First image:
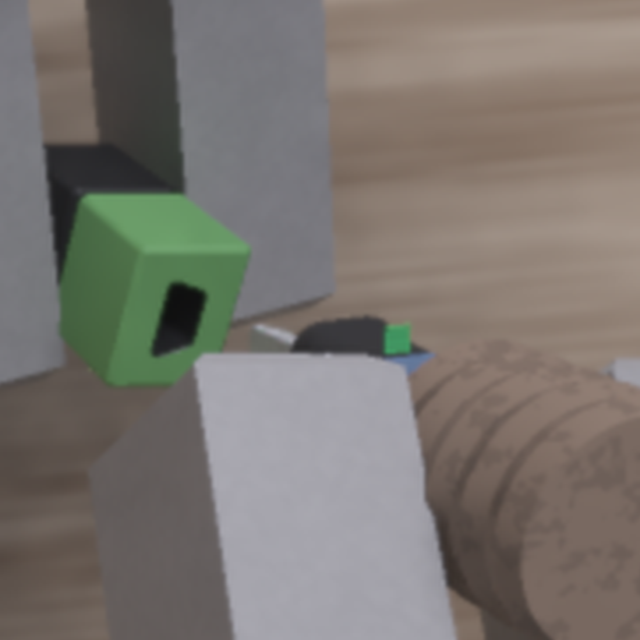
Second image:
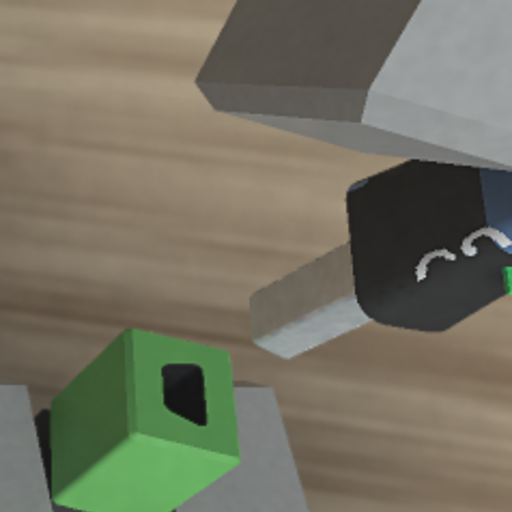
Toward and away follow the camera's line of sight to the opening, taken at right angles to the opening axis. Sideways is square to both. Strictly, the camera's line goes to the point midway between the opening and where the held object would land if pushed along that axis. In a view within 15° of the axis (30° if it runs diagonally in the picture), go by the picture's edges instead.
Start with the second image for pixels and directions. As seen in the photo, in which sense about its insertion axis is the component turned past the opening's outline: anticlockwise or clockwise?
anticlockwise
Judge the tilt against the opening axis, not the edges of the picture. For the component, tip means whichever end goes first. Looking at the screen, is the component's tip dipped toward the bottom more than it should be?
No
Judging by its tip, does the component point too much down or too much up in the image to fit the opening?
up
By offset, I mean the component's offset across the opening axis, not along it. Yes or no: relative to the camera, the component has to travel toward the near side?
No
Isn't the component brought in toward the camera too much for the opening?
Yes
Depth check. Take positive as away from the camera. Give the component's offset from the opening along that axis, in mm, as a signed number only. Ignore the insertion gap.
-1.6
